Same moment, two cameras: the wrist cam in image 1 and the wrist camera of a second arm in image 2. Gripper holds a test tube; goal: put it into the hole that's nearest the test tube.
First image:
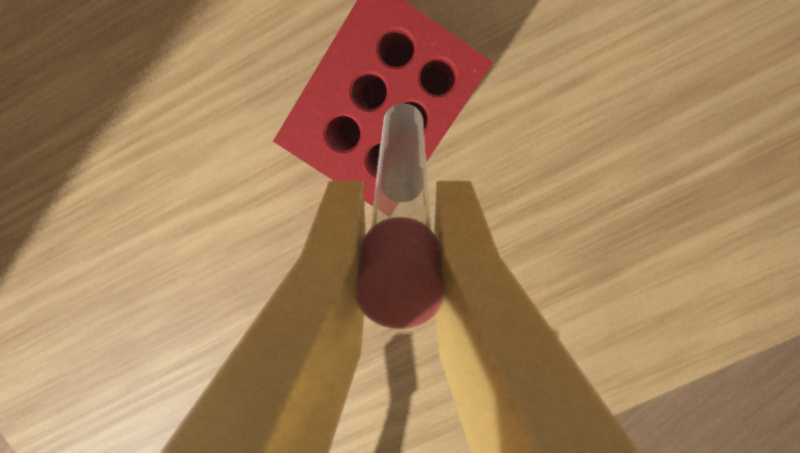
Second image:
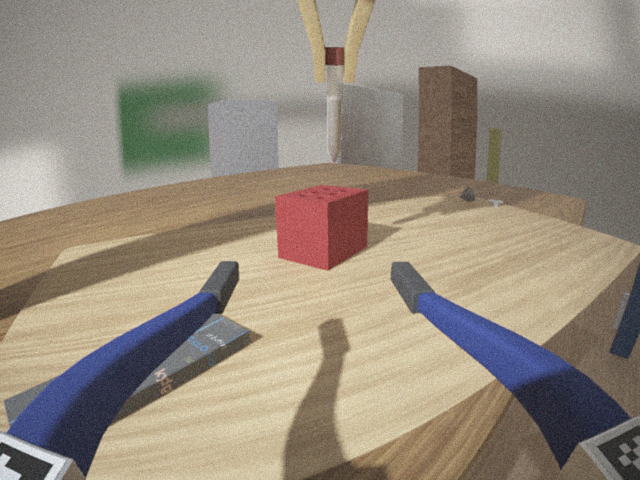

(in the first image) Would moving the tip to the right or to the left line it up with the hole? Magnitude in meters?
0.0021 m right
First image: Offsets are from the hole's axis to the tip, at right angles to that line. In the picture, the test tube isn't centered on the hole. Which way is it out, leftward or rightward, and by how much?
Leftward, 2.1 mm
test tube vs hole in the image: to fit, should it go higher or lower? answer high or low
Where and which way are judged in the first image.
low
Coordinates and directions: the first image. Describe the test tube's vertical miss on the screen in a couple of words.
Too far up
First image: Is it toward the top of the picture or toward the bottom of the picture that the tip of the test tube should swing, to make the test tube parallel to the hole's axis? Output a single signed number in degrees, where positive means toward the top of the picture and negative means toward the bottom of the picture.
-18
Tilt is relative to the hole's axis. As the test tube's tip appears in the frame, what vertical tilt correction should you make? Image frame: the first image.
Tip tilted down
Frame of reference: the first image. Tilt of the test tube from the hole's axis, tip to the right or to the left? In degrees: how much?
1 deg left
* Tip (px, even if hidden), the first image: (403, 111)
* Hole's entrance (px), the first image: (410, 119)
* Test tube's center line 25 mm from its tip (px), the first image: (402, 139)
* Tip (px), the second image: (334, 162)
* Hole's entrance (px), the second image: (336, 193)
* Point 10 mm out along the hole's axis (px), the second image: (336, 182)
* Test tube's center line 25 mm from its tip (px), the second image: (334, 134)
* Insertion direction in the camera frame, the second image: [0.02, 0.95, 0.31]
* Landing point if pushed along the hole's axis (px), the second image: (334, 193)
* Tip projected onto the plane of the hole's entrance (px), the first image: (404, 111)
